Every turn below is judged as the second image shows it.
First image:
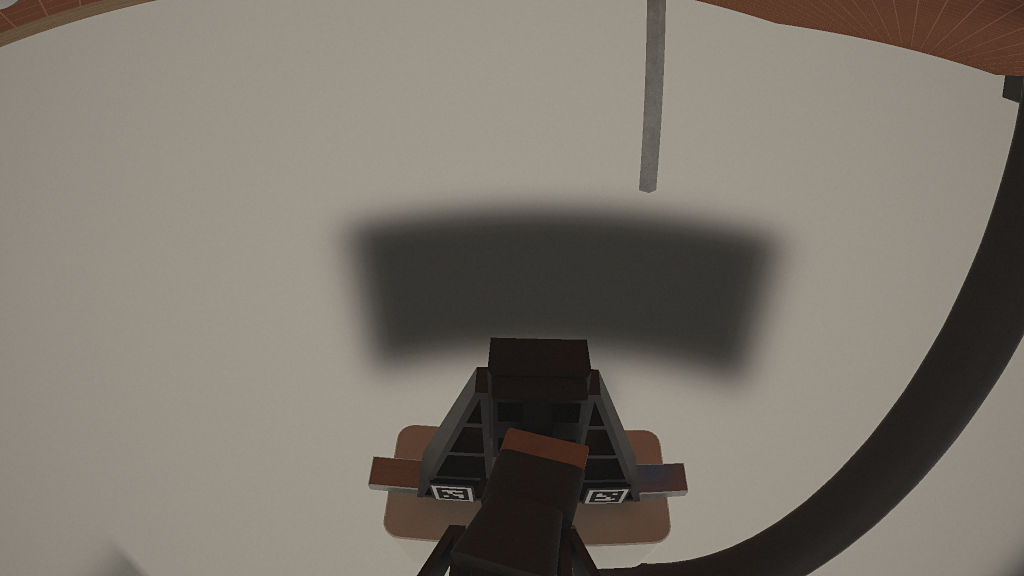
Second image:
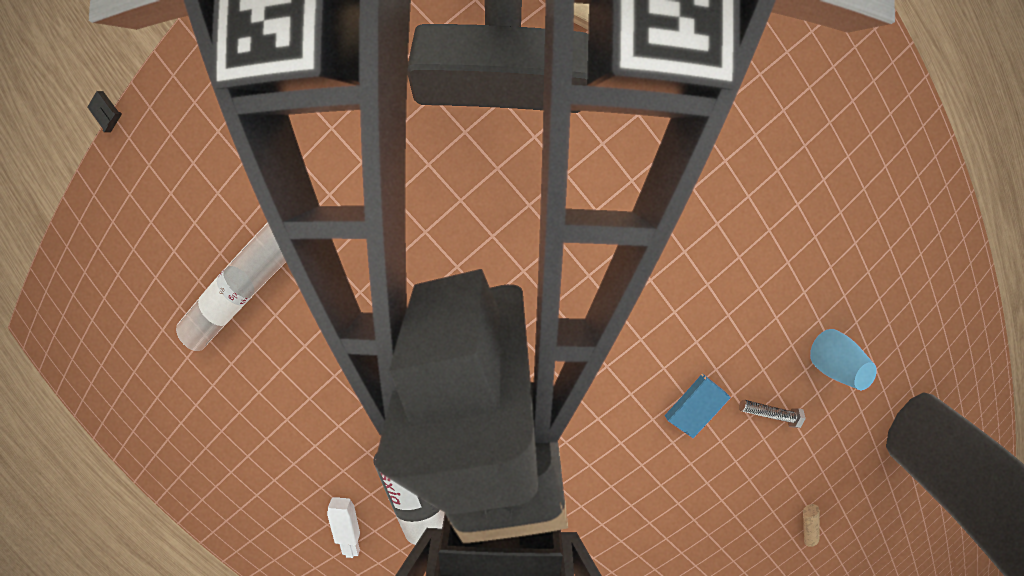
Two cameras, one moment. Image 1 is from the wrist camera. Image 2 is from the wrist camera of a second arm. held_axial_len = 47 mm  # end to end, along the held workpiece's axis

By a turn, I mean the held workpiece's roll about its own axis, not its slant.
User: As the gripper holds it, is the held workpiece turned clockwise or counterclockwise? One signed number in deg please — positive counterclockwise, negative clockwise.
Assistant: +2
